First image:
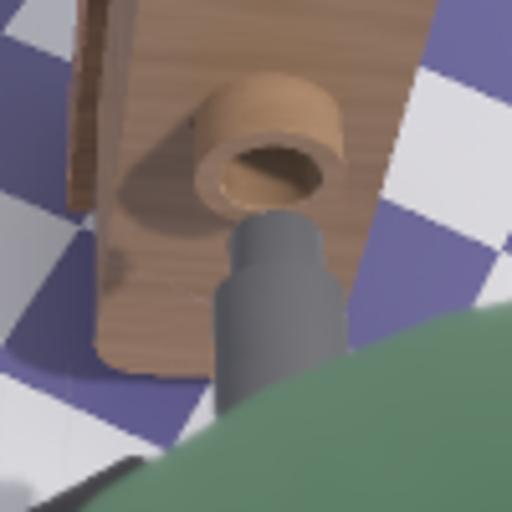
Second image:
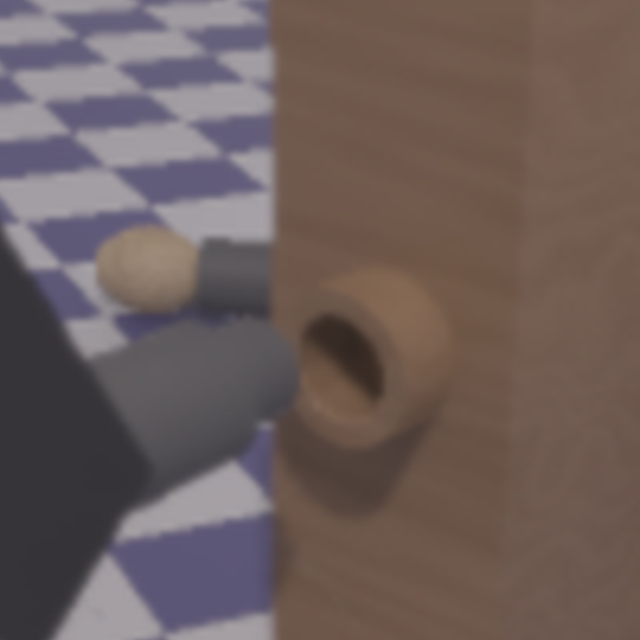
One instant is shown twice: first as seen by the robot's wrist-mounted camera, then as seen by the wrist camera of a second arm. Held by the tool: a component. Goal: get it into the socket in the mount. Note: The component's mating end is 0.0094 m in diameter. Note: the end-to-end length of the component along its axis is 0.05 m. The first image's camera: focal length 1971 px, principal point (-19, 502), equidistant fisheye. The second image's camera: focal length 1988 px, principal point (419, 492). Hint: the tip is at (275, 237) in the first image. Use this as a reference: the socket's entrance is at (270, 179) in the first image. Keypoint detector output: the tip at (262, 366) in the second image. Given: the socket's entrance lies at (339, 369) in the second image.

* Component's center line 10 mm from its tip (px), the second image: (186, 401)
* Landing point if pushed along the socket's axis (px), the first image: (270, 158)
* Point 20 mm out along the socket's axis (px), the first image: (279, 337)
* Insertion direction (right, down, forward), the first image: [0.04, -0.87, 0.49]
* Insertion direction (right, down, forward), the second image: [0.61, -0.35, 0.72]
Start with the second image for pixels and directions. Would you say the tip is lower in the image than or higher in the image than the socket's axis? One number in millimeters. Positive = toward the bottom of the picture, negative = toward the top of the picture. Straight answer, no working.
-3
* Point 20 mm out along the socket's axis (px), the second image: (194, 438)
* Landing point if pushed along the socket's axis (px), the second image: (335, 333)
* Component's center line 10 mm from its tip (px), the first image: (280, 319)
